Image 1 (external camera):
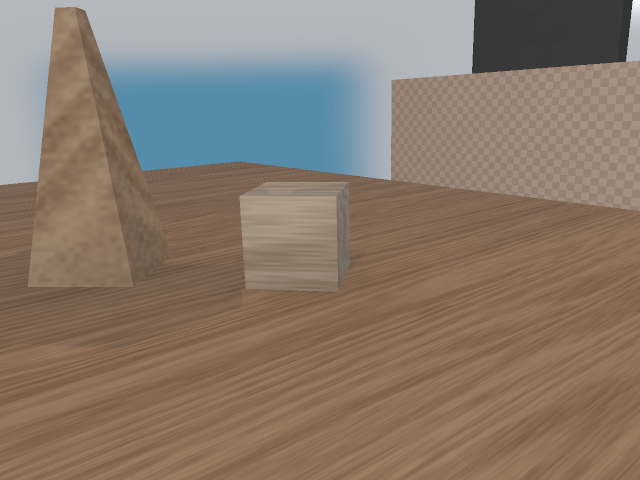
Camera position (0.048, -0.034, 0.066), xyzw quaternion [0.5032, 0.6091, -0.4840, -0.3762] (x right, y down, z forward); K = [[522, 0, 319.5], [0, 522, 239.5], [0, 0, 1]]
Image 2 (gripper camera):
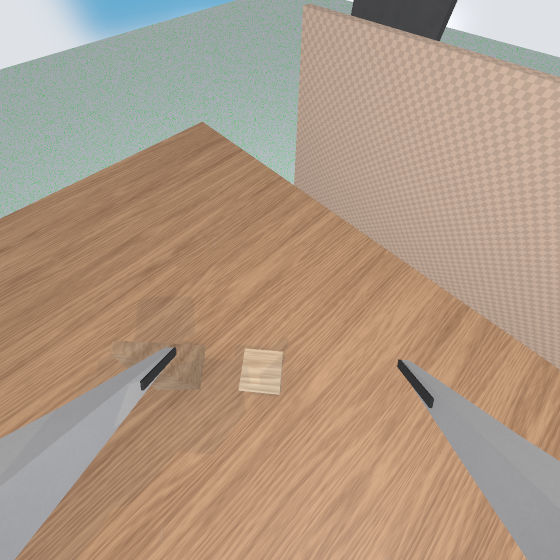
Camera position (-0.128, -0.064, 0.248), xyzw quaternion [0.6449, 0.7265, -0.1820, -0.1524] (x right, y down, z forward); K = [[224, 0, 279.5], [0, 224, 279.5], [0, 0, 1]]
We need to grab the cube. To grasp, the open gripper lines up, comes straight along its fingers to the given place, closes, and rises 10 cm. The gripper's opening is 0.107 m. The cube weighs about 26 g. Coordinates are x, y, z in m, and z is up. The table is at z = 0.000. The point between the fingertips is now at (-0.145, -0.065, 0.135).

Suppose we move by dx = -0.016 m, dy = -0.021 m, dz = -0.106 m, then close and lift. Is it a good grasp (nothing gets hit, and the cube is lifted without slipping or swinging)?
Yes.

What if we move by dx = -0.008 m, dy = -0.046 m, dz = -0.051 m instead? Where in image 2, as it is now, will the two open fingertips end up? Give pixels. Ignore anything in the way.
(149, 345) and (297, 352)

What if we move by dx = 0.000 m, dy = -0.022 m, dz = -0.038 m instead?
(169, 357) and (335, 366)
